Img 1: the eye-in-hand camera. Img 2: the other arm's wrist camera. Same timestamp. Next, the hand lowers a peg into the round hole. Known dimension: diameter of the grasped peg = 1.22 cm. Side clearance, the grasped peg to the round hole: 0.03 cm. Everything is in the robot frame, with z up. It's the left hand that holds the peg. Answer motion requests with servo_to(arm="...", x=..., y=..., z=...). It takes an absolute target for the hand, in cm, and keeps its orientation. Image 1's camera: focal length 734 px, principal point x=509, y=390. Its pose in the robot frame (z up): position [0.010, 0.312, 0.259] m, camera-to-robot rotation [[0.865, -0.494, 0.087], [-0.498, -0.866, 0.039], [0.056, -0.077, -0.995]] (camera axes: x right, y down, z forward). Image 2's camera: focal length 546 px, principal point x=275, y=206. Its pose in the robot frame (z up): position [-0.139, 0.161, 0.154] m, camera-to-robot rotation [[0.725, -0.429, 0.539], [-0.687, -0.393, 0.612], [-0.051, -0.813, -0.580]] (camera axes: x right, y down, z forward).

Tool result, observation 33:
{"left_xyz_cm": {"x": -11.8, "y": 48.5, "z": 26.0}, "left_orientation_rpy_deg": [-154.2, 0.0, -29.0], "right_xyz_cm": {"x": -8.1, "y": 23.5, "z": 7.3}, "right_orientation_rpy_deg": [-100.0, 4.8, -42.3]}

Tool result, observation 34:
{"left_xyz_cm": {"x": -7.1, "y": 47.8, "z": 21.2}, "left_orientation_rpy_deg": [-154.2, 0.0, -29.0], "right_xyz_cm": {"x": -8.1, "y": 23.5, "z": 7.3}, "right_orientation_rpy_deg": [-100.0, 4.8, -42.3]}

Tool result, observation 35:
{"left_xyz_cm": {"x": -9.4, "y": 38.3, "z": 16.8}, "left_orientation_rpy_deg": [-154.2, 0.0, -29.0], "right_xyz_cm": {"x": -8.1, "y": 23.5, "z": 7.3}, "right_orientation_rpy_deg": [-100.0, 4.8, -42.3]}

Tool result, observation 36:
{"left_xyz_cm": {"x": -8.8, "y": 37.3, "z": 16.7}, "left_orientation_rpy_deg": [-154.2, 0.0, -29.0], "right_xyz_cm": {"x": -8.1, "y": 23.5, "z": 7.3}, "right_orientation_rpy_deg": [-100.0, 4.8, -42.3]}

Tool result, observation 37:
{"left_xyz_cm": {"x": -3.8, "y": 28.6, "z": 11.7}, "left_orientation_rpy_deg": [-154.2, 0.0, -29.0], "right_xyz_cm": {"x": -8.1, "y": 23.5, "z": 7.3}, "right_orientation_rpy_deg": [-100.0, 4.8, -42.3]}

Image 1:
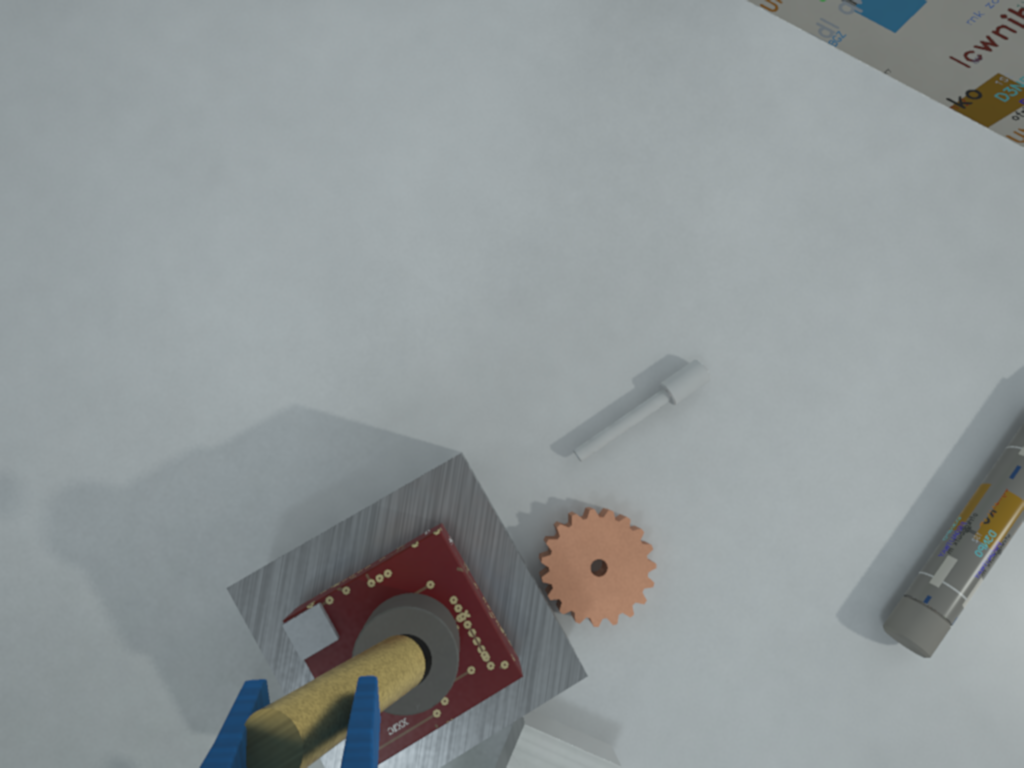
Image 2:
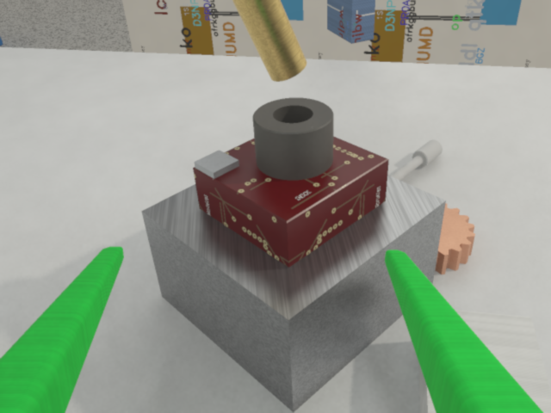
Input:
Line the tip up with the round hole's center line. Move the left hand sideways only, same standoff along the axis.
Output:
servo_to(arm="left", x=-4.0, y=28.3, z=11.7)
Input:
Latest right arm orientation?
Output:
[-100.0, 4.8, -42.3]
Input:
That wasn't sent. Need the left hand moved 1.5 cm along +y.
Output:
servo_to(arm="left", x=-3.8, y=30.1, z=11.7)
